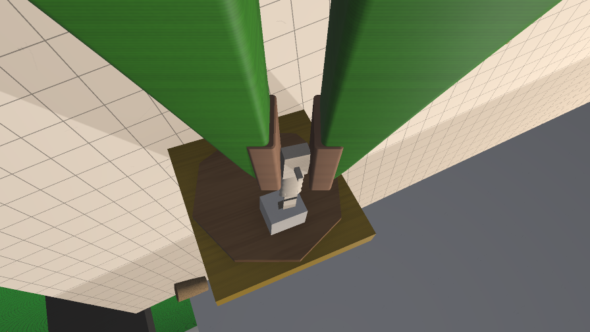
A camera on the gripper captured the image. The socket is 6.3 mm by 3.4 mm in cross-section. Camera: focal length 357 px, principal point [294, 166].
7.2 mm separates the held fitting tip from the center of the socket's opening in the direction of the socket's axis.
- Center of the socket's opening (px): [283, 203]
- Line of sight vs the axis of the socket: 26°
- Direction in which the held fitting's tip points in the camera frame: [-0.08, 0.53, 0.84]
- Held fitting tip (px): [288, 205]
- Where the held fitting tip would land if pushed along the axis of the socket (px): [287, 212]

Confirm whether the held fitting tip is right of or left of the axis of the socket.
Right

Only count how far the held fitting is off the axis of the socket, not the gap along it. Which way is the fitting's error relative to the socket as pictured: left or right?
Right
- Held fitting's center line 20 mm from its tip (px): [291, 182]

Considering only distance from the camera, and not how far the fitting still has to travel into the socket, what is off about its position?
It is too close to the camera

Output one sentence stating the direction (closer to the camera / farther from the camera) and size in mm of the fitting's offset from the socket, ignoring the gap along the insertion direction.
The fitting is 3.9 mm closer to the camera.
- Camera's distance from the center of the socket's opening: 16.6 cm
